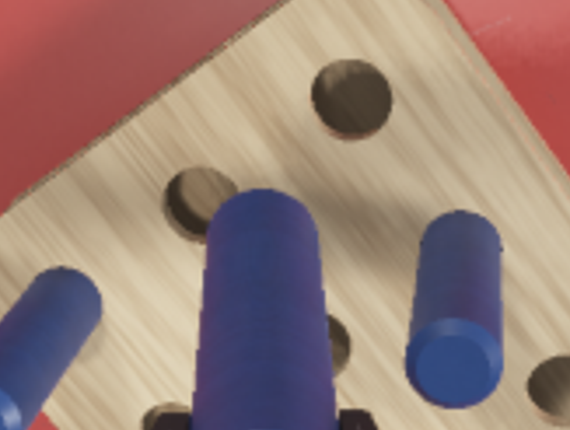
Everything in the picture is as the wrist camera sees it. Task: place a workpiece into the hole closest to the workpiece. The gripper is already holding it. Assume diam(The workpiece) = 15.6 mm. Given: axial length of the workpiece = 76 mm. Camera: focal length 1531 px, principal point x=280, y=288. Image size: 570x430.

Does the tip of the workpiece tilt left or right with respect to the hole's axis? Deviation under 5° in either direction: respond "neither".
Left

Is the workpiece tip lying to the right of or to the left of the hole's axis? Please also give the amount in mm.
5.4 mm left

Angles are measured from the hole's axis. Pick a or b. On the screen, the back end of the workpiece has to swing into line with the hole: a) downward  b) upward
b

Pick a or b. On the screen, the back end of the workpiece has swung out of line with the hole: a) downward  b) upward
a
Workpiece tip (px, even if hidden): x=262, y=236
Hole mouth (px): x=350, y=100
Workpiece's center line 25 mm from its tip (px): x=263, y=305
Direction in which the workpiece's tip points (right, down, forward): [-0.02, -0.38, 0.93]
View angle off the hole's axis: 14.2°
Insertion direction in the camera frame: [0.13, -0.35, 0.93]

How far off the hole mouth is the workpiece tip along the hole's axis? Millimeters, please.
Unclear from nearly end-on: probably 66 to 96 mm. A look from the side would settle it.
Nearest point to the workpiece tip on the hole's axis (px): x=300, y=230
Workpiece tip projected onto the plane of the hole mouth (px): x=321, y=105
